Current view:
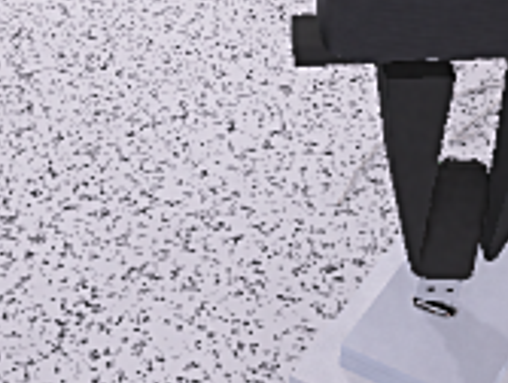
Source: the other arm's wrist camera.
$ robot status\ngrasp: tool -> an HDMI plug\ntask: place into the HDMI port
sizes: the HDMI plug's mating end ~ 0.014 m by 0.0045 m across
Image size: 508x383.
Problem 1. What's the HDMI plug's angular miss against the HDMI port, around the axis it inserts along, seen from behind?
35.1 degrees counterclockwise

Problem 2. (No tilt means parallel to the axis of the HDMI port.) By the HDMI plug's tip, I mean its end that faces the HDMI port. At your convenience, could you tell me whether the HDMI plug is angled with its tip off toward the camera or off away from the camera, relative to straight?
Toward

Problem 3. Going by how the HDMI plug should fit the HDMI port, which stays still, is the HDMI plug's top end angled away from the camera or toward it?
The top end is angled 17.0 degrees away from the camera.

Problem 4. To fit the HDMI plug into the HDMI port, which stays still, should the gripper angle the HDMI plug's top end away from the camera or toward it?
Angle the top end 17.0 degrees toward the camera.
